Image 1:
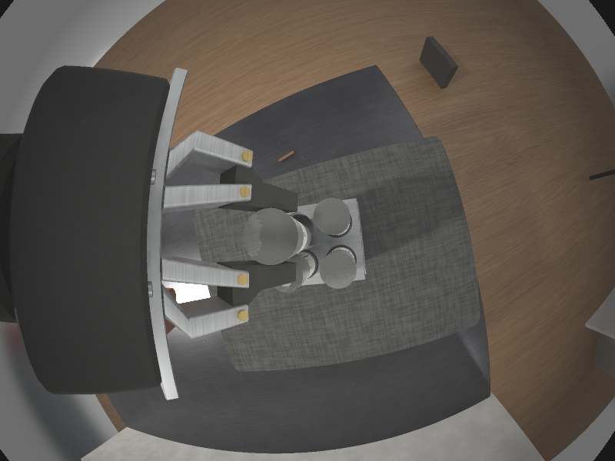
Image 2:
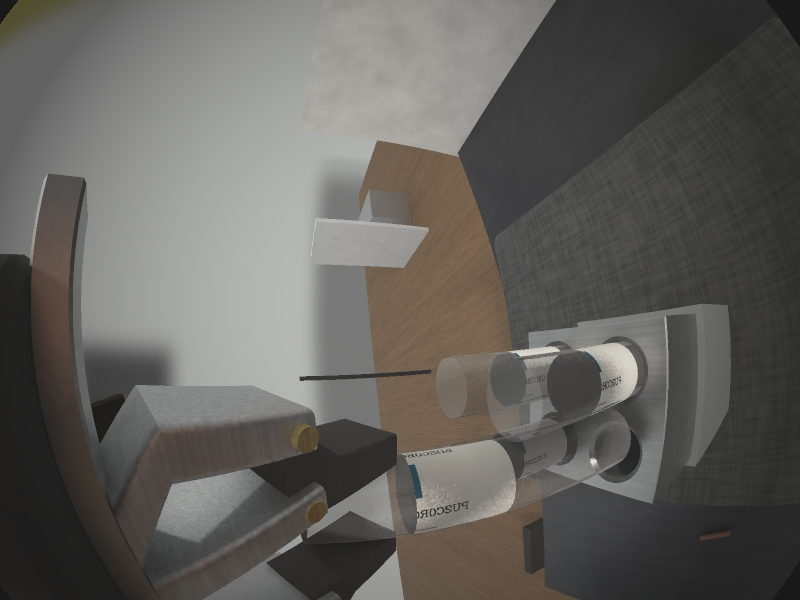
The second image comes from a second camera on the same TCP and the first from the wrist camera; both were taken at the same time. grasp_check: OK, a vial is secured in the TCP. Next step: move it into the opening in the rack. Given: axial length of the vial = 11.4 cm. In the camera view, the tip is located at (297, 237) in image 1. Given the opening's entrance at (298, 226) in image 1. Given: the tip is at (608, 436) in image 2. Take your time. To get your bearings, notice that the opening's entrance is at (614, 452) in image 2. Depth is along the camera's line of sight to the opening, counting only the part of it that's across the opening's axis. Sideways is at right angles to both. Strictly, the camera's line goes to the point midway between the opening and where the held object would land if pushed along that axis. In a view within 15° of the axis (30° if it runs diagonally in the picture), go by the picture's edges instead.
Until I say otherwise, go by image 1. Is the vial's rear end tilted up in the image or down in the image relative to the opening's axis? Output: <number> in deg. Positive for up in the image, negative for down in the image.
0

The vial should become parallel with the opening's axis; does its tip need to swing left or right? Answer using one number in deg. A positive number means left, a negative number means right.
-7

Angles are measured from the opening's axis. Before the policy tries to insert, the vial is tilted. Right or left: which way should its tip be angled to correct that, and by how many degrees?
Right, 7 degrees

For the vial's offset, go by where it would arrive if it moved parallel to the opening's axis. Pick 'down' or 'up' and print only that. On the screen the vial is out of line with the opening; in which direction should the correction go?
up
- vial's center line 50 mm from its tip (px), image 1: (290, 237)
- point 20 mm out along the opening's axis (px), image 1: (294, 225)
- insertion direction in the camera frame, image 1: [0.20, 0.01, 0.98]
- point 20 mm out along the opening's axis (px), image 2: (589, 468)
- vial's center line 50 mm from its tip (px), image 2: (512, 471)
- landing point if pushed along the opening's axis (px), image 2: (617, 431)
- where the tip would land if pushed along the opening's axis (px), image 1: (299, 237)
